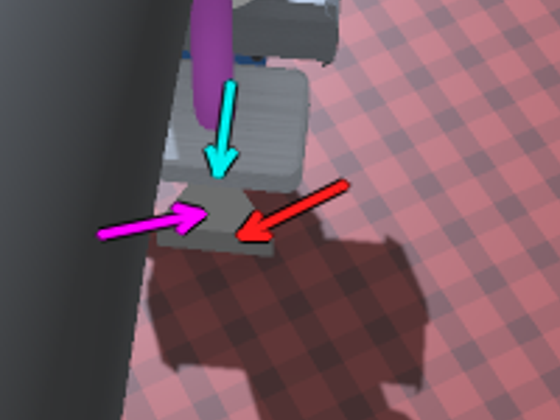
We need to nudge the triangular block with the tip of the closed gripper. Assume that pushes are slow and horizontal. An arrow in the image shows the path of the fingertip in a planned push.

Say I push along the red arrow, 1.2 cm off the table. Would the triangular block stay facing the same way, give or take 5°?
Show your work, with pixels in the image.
The push goes from (343, 184) to (242, 235).
In the image, it goes mostly left.
The center of mass is at (215, 213). Projected to the push's height, it's at (214, 209).
The push's line passes below the center of mass.
Pushing left, below the center of mass, turns it clockwise.
Answer: No.
